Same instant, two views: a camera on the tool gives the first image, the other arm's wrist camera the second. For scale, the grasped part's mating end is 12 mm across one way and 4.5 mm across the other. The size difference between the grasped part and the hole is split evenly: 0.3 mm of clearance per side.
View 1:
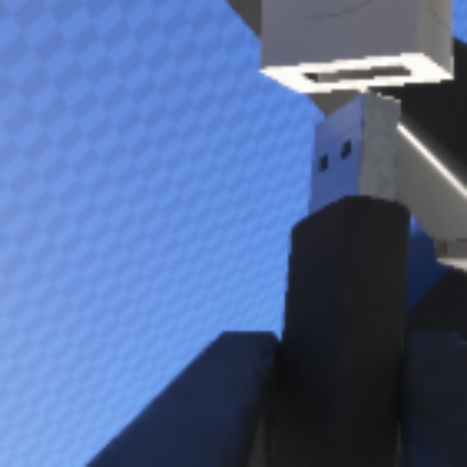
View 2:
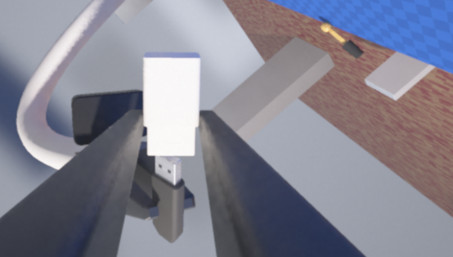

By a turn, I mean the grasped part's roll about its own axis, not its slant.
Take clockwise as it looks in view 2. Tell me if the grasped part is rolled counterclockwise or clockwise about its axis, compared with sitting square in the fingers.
Counterclockwise
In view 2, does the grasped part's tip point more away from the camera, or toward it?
Toward
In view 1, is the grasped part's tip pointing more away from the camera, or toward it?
Away
